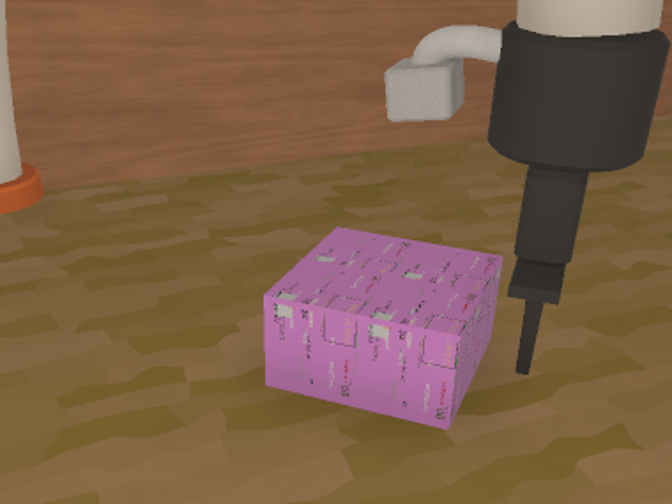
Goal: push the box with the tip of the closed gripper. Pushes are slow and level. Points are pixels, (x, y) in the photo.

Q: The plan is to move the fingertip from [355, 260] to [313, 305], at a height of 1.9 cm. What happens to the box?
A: It slides, and turns counterclockwise by about 25° (seen from above).
